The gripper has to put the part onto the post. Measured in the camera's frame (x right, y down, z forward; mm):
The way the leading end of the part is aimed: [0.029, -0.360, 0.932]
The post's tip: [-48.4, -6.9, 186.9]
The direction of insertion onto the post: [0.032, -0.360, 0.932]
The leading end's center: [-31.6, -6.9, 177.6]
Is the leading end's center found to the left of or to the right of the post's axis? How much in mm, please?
right, 17.1 mm

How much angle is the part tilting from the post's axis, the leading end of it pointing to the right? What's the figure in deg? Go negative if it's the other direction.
-0.2

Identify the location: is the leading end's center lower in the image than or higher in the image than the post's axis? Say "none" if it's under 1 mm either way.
higher
